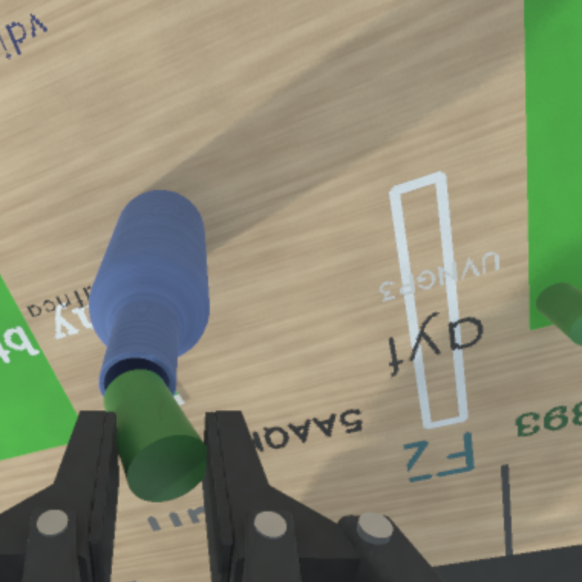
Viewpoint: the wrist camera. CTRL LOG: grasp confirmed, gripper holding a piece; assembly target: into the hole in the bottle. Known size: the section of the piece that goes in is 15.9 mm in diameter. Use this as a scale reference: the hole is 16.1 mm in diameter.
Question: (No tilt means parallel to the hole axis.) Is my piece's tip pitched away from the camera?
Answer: Yes.

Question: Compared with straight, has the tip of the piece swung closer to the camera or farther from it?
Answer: farther

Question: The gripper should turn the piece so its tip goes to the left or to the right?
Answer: So the tip goes to the right.
